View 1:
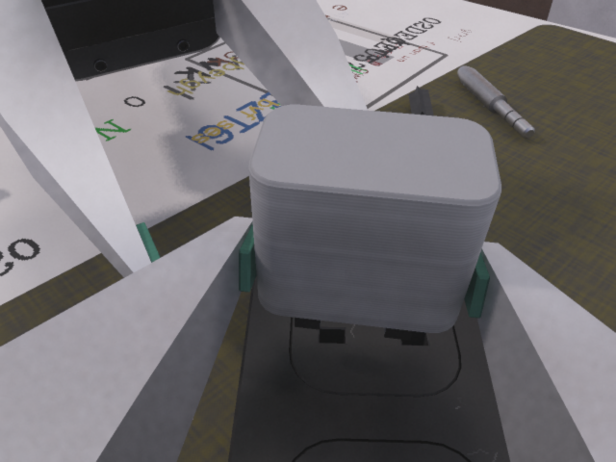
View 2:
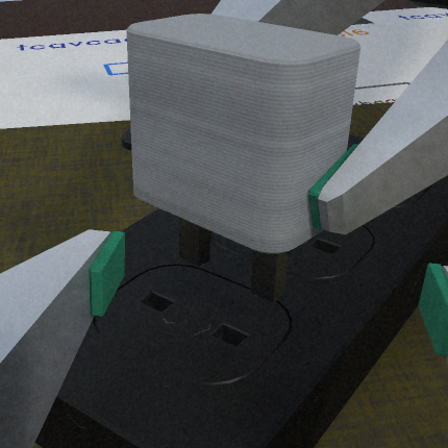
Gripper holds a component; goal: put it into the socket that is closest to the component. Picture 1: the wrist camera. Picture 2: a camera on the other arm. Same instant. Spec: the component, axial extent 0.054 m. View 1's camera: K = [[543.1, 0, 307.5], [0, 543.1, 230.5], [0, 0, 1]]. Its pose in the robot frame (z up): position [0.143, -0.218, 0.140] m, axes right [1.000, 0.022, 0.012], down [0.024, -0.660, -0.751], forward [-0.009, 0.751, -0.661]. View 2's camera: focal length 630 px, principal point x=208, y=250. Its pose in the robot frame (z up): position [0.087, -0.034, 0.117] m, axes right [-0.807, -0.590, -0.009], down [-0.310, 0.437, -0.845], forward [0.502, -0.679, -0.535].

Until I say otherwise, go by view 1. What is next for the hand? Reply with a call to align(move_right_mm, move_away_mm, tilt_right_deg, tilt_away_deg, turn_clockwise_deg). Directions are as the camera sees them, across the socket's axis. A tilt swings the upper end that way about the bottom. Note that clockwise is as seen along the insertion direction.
align(5.6, 6.9, -1, 3, -6)
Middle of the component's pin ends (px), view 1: x=352, y=328
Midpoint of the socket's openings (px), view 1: x=373, y=336
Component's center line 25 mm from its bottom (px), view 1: x=360, y=259
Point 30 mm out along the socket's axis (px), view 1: x=385, y=255
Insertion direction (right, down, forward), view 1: [-0.01, 0.75, 0.66]
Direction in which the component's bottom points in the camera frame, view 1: [-0.02, 0.71, 0.70]
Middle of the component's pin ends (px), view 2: x=229, y=277
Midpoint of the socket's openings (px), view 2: x=191, y=316
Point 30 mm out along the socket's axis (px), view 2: x=188, y=206
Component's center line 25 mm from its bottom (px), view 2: x=233, y=177
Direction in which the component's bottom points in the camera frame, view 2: [-0.02, 0.87, 0.50]
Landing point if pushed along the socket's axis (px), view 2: x=228, y=314
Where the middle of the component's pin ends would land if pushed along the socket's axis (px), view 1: x=349, y=354

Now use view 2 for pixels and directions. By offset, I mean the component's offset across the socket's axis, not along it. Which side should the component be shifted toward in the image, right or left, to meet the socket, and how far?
Left, 9 mm

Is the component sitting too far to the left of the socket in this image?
No
